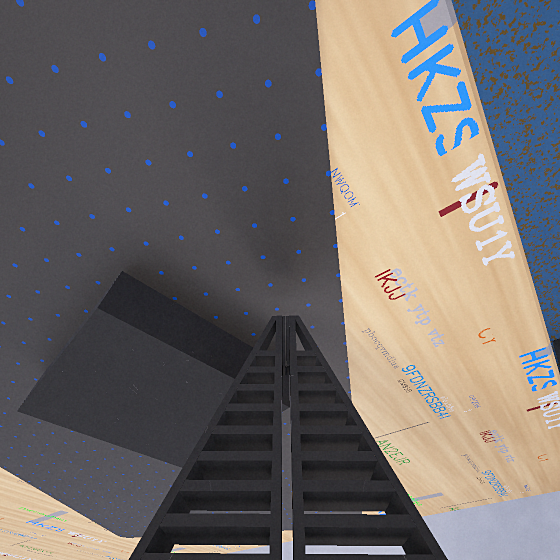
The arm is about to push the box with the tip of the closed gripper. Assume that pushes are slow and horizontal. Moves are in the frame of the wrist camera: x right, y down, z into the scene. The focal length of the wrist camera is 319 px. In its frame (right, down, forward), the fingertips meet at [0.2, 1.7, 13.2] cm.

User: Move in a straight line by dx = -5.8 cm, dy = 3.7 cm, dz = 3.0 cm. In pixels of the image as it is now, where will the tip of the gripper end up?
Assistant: [171, 386]

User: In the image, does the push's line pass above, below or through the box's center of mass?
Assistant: Through it

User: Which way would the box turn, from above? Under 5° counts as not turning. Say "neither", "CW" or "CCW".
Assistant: neither

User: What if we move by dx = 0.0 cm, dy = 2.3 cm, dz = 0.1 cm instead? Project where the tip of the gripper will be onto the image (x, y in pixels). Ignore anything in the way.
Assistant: [286, 374]

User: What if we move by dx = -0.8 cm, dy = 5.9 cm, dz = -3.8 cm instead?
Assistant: [261, 539]

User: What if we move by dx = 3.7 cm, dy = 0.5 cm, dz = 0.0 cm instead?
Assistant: [374, 332]

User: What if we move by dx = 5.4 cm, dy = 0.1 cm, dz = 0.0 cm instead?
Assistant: [414, 322]
